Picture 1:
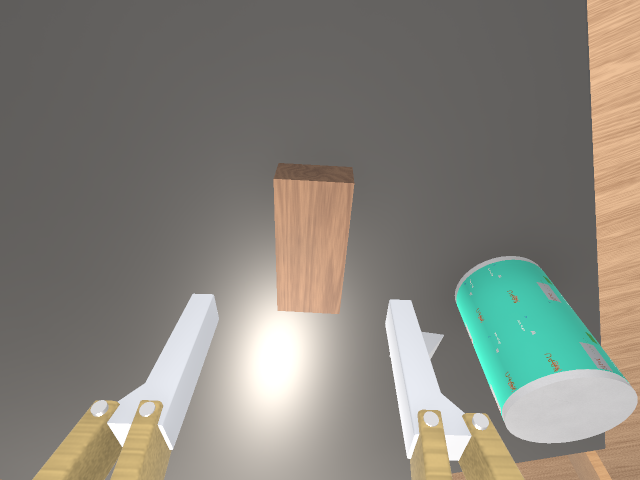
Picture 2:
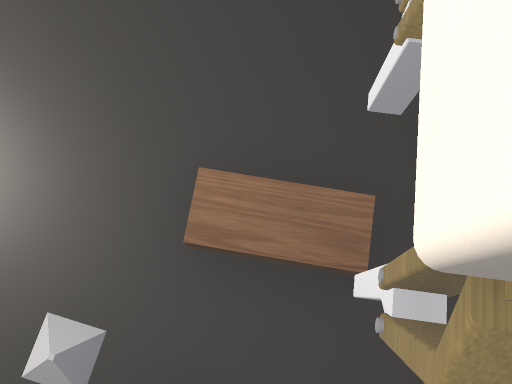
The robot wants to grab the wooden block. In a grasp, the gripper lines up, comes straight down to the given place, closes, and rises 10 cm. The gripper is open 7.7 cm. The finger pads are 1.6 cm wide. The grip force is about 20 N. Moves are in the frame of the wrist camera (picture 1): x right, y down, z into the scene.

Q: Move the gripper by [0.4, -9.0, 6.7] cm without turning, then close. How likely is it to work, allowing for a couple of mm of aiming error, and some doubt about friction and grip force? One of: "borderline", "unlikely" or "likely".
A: unlikely

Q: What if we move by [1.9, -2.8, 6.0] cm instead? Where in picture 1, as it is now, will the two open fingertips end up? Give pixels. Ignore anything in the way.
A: [275, 244] and [400, 247]

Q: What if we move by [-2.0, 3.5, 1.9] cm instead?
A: [188, 369] and [340, 374]

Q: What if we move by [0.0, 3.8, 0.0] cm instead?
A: [216, 391] and [387, 396]

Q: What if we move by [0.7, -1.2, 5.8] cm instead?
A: [256, 270] and [381, 273]
